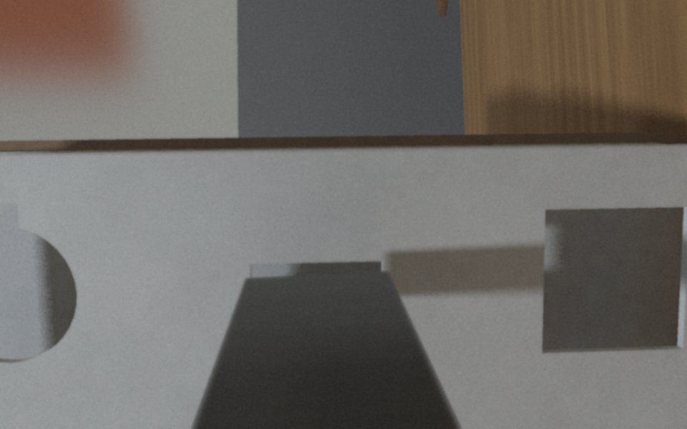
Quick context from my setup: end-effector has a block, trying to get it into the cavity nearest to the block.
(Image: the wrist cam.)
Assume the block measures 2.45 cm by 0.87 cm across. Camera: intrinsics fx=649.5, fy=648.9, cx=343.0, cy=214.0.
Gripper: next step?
Swing the block's rear end 3 deg up in the image, pivoting on its tip. Shift the block 1.6 mm down in the image. Then push it straight in.
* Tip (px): [318, 298]
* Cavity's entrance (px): [317, 287]
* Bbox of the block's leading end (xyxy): [245, 270, 388, 325]
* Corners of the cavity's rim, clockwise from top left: [250, 264], [382, 261], [383, 311], [251, 314]
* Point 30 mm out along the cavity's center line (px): [319, 333]
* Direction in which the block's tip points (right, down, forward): [-0.05, -0.17, 0.98]
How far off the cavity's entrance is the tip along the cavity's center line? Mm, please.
Can't tell exactly when looking along the axis: about 12 to 26 mm. A look from the side would help.
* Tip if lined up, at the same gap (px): [318, 306]
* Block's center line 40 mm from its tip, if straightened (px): [321, 384]
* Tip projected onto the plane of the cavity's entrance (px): [317, 279]
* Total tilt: 3 deg
